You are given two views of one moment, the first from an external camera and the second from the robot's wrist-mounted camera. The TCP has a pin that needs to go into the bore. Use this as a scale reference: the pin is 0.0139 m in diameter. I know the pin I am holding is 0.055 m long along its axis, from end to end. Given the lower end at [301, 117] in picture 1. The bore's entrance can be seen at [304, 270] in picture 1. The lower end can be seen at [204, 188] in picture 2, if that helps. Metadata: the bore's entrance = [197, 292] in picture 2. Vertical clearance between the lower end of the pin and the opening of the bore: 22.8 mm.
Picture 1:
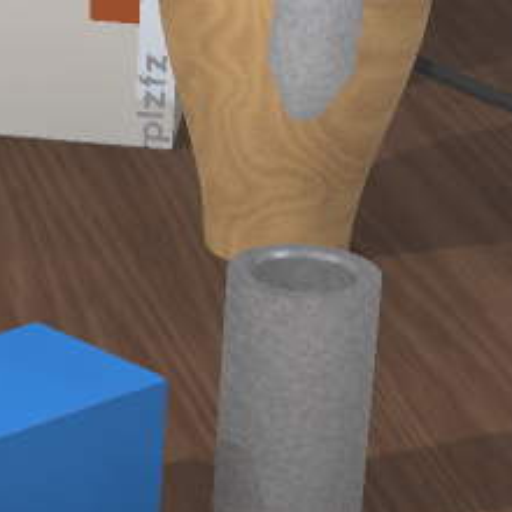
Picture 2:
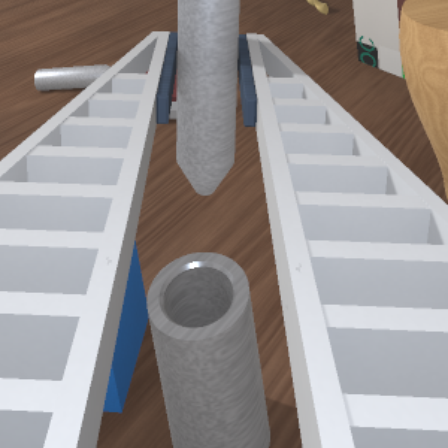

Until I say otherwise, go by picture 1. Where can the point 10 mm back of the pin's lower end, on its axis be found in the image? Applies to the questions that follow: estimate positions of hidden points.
[311, 54]

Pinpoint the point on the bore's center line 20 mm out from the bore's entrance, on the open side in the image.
[314, 150]

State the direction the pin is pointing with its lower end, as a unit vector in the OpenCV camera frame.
[-0.16, 0.93, 0.32]

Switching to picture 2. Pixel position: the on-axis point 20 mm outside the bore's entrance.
[185, 218]

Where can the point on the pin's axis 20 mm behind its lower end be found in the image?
[206, 112]

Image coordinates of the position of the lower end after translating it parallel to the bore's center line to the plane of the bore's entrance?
[217, 270]

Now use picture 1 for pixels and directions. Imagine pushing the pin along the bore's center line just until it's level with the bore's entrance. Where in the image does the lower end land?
[291, 253]

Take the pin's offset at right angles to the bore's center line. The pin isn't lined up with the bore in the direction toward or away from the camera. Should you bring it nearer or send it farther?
Nearer

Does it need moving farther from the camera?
No.

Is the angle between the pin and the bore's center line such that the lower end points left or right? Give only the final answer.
Left

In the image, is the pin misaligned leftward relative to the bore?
Yes

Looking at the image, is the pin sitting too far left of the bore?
Yes

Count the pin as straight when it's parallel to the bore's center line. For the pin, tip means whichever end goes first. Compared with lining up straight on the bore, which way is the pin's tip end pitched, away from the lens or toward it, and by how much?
Toward the lens, 7°

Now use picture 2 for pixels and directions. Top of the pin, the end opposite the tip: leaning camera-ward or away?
Camera-ward

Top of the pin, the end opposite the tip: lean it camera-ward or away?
Away
